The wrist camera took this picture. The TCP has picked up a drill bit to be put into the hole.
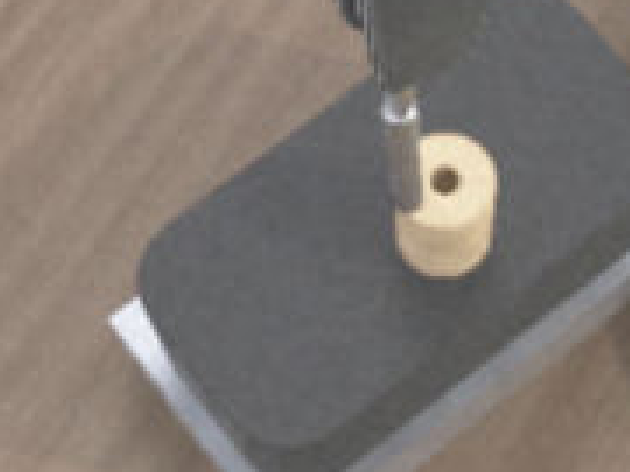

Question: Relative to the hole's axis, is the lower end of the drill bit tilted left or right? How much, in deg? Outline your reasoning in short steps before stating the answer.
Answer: Lower end at (409, 201)
20 mm back along its center line: (400, 116)
If it were straight, that would be at (407, 124)
The difference has a component of 6.8 px left
At about 10.91 px/mm, that's 6.8 / 10.91 = 0.6 mm
Its back end leans asin(0.6 / 20) = 2° that way, so its lower end points right
So: right, 2 deg
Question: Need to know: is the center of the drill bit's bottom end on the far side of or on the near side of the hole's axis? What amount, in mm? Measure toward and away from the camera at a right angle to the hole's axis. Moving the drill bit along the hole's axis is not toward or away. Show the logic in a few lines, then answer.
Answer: Lower end at (409, 201), hole at (445, 179)
Gap along the axis ≈ 11.0 mm
Pushed straight in, it lands at (410, 237)
Its miss has a component of 57.7 px to the near side
Scale that way ≈ 8.7 px/mm
Offset = 57.7 / 8.7 = 6.6 mm
So: near side, 6.6 mm
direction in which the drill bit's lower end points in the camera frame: [0.04, 0.31, 0.95]
